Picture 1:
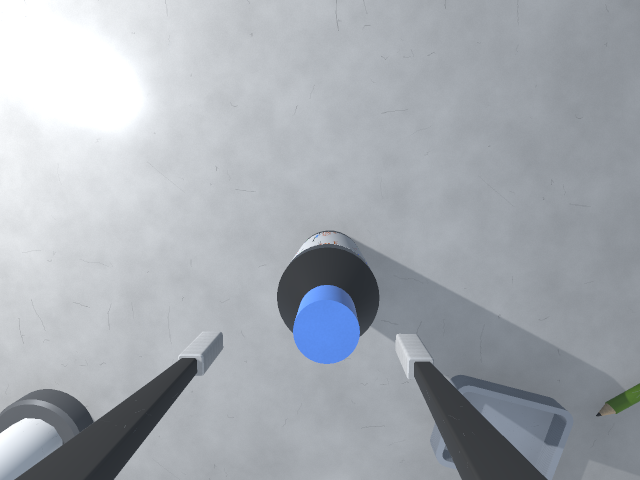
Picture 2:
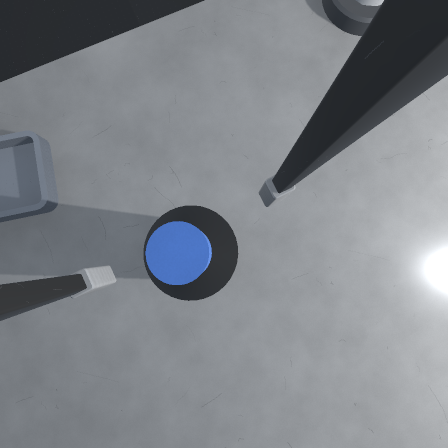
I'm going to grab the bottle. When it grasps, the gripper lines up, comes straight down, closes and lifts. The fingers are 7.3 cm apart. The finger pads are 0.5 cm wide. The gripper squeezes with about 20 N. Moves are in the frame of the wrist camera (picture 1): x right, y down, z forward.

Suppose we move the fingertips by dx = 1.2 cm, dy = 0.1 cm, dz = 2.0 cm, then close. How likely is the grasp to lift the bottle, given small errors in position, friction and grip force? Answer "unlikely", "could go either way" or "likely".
could go either way
